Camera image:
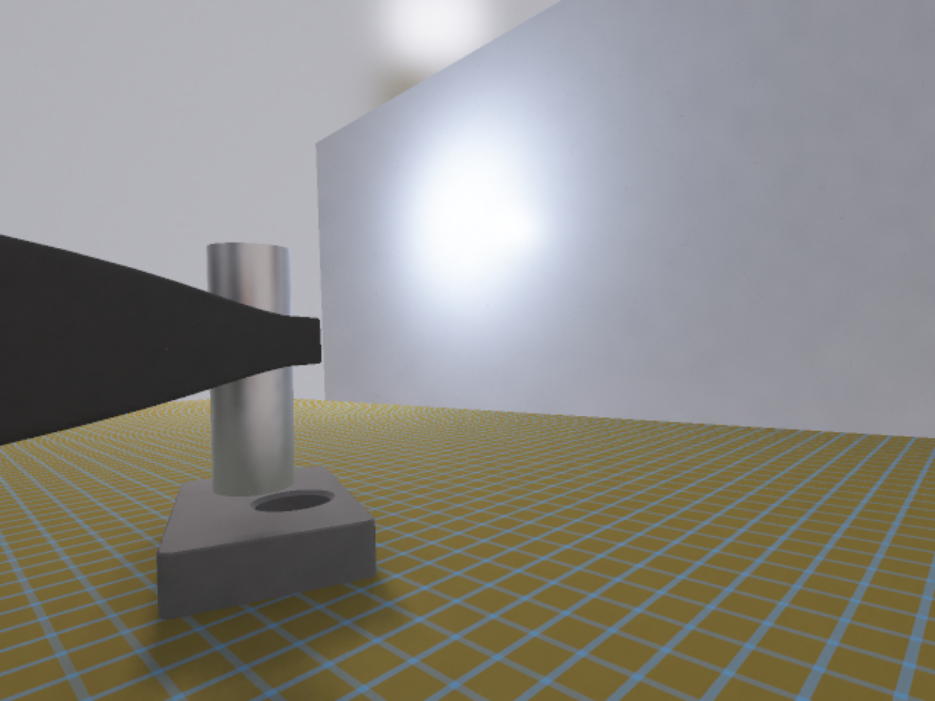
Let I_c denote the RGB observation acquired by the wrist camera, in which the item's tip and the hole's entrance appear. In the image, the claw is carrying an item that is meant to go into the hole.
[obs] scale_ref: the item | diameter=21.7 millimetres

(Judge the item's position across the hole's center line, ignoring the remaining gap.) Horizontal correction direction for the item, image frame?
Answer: right
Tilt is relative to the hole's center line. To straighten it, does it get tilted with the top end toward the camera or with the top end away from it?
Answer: Top away
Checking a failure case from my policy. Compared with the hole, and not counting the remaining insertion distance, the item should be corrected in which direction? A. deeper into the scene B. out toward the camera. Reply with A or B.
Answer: A
